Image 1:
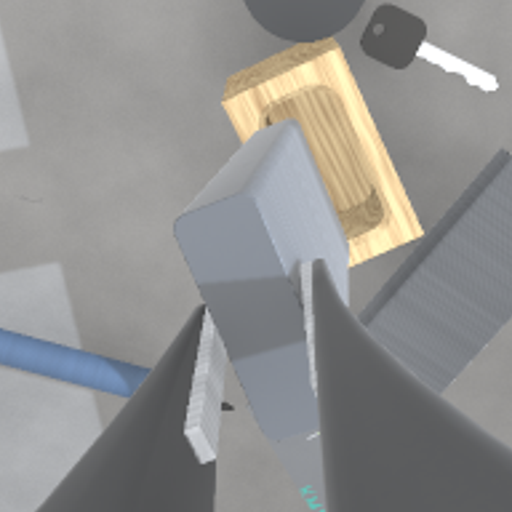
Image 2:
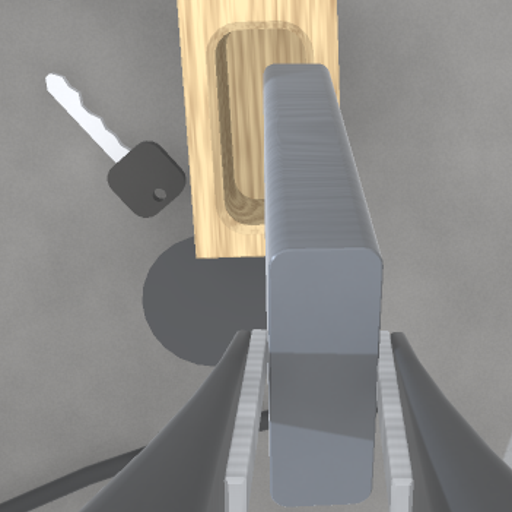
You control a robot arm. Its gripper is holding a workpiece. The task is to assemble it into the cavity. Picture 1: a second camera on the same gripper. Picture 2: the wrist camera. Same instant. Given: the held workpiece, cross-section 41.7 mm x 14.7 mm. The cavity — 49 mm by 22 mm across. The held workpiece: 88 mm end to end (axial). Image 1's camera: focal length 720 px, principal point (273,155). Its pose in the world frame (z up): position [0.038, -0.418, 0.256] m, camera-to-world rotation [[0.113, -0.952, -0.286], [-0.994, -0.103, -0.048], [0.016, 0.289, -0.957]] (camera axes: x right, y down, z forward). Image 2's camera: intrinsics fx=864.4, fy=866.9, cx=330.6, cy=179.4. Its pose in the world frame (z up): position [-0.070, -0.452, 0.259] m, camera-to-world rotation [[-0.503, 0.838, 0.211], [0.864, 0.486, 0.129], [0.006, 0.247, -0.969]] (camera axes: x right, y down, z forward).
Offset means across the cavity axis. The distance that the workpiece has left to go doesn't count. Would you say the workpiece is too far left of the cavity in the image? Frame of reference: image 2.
No
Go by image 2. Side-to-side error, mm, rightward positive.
8.5 mm
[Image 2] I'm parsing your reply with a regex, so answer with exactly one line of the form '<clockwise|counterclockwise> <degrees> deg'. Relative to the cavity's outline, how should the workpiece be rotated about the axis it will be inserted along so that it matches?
counterclockwise 3 deg
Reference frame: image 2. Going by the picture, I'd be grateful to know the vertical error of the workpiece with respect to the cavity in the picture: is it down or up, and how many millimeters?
Down, 2.0 mm
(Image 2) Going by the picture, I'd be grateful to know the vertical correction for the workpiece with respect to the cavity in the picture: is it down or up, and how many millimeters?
Up, 2.0 mm
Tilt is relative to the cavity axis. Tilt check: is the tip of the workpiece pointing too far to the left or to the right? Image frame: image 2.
left
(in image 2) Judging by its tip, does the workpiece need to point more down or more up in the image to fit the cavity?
down
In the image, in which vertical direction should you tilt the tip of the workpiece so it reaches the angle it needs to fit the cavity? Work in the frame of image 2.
Down
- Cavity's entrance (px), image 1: (326,171)
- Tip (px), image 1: (300,193)
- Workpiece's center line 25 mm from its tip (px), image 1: (292,216)
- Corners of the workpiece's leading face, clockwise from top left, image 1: (247,134), (296,115), (352,250), (304,268)
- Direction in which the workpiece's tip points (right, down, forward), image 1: [0.11, -0.18, 0.98]
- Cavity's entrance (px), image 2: (263,131)
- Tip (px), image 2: (296,152)
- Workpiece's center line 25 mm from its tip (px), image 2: (301,196)
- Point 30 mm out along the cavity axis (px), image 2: (253,158)
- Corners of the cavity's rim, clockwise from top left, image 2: (212,31), (304,28), (312,225), (225,228)
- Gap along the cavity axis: 0.0148 m
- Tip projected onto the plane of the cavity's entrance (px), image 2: (298,139)
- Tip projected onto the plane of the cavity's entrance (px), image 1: (297,176)
